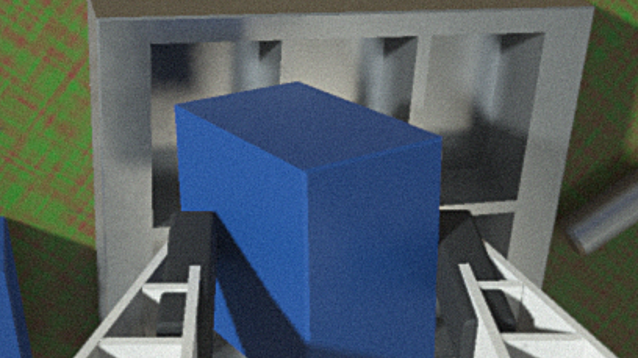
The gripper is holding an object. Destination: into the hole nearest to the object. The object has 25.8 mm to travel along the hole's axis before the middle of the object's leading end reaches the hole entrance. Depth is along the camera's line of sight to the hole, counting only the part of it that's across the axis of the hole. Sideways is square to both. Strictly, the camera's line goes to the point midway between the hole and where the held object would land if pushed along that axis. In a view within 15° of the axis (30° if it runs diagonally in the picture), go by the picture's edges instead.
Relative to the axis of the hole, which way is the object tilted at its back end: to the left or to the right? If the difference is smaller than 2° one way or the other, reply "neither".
right
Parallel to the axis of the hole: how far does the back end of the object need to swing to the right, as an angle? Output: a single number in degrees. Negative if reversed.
-17.9
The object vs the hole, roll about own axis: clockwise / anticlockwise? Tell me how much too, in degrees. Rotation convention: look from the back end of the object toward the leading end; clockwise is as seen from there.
anticlockwise, 2.3°
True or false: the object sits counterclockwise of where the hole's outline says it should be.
True.
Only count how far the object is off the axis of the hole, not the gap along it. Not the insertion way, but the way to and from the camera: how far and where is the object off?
2.3 mm too far from the camera
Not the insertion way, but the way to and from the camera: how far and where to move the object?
2.3 mm closer to the camera
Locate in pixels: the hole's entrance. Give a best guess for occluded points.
(215, 136)
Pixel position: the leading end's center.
(241, 193)
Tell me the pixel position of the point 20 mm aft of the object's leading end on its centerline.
(292, 224)
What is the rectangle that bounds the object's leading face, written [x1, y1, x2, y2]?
[175, 83, 297, 302]
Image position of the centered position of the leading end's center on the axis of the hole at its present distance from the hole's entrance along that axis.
(239, 183)
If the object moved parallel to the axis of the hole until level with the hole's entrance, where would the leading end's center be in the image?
(217, 145)
